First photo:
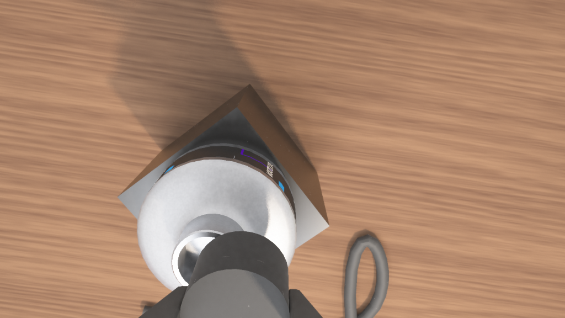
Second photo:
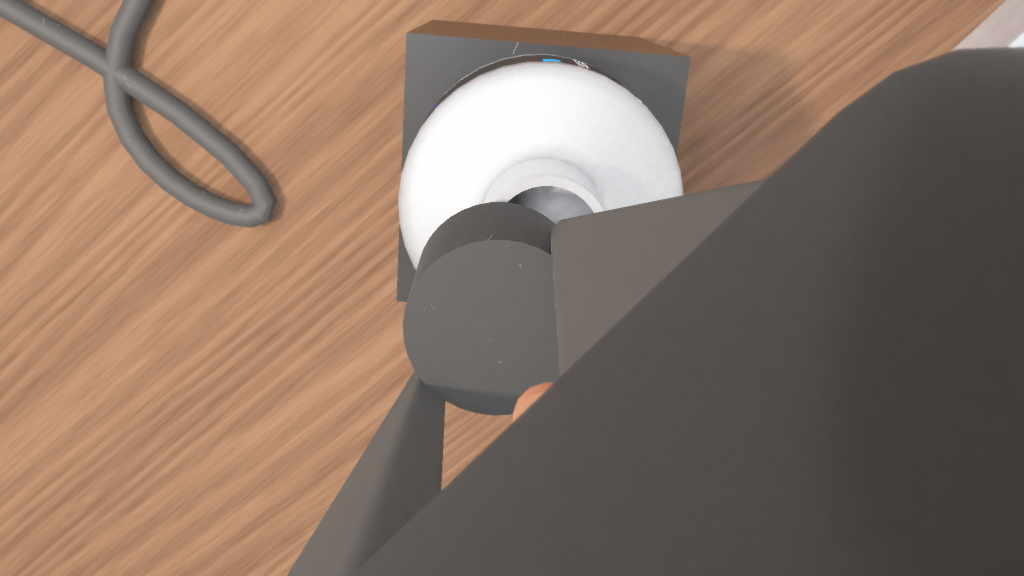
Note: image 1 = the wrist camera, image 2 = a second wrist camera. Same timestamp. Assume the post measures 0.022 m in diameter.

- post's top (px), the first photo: (208, 264)
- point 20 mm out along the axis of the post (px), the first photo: (195, 303)
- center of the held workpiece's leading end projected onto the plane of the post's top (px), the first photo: (242, 269)

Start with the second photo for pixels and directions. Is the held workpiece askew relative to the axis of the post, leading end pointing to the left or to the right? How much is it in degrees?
0.0°
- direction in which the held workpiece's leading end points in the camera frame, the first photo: [0.00, -0.28, 0.96]

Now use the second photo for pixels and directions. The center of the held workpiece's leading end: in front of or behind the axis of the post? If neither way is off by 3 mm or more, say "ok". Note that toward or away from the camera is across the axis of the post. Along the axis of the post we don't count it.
behind

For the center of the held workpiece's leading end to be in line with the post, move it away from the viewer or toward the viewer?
toward
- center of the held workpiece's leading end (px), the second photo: (498, 280)
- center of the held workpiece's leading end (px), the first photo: (242, 273)

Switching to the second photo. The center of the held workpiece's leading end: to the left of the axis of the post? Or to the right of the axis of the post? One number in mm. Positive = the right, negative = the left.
-8.4

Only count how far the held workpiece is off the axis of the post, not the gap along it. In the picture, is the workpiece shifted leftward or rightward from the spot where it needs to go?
It's shifted leftward.
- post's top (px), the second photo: (546, 238)
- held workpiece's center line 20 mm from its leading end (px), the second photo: (498, 326)
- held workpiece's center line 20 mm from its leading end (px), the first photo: (235, 314)
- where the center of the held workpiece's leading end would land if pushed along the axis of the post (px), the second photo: (498, 276)
